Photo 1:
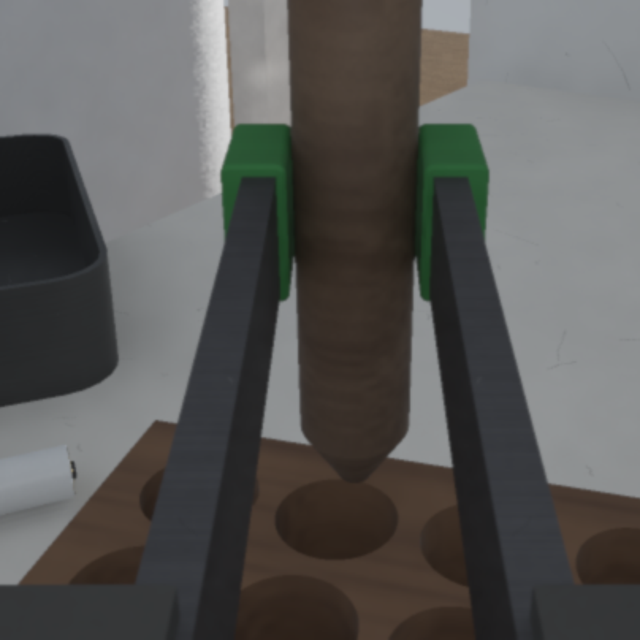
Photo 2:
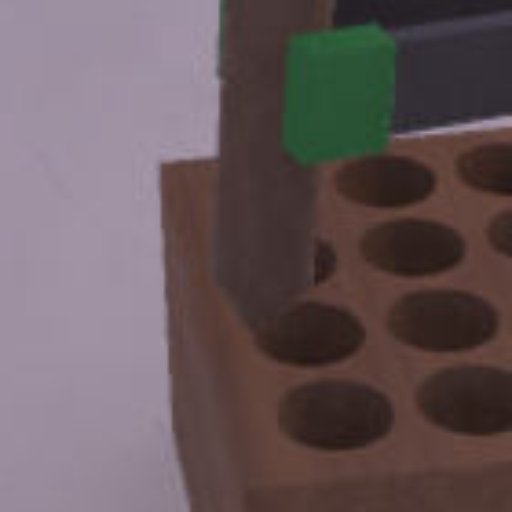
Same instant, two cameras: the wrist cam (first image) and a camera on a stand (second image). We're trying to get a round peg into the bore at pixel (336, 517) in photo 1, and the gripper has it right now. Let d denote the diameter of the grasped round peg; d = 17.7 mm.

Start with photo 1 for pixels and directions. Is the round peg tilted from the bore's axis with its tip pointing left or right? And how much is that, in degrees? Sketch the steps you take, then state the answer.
Tip at (354, 472)
50 mm back along its center line: (354, 202)
If it were straight, that would be at (353, 191)
The difference has a component of 1.0 px right
At about 6.83 px/mm, that's 1.0 / 6.83 = 0.1 mm
Its rear end leans asin(0.1 / 50) = 0° that way
So: 0°
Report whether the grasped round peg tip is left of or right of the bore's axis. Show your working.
Tip at (354, 472), bore at (336, 517)
Gap along the axis ≈ 2.6 mm
Pushed straight in, it lands at (354, 485)
Its miss has a component of 18.6 px right
Scale that way ≈ 6.09 px/mm
Offset = 18.6 / 6.09 = 3.1 mm
So: Right
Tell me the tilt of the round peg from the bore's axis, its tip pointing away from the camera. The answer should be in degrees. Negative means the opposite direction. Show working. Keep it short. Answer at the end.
Tip at (354, 472)
50 mm back along its center line: (354, 202)
If it were straight, that would be at (353, 191)
The difference has a component of 10.2 px toward the camera
At about 2.36 px/mm, that's 10.2 / 2.36 = 4.3 mm
Its rear end leans asin(4.3 / 50) = 5° that way, so its tip points away from the camera
So: +5
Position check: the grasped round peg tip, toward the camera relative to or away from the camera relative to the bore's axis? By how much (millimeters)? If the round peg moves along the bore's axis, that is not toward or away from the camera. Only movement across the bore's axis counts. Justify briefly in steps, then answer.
Photo 1: tip at (354, 472), bore at (336, 517)
Photo 2: tip at (258, 324), bore at (308, 333)
Let g be the gap along the axis, d the offset away from photo 1's camera, and s the offset to the right in photo 1
s ≈ 3.1 mm
In photo 1 it looks 7.0 mm out along the axis: 0.78 g + 0.63 d - 0.01 s = 7.0
In photo 2 it looks 1.6 mm out along the axis: 0.82 g - 0.26 d + 0.52 s = 1.6
Solving: g = 2.5 mm, d = 8.0 mm
So: Away, 8.0 mm
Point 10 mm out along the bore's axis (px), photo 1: (335, 464)
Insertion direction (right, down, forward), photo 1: [0.00, 0.93, 0.36]
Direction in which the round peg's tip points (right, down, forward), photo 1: [0.00, 0.90, 0.44]
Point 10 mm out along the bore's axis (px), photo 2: (307, 286)
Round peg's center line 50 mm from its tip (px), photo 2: (274, 71)
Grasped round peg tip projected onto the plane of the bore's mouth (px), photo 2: (259, 336)
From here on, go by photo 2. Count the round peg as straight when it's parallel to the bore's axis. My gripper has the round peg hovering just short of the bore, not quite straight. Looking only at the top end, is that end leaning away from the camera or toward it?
Away from the camera.
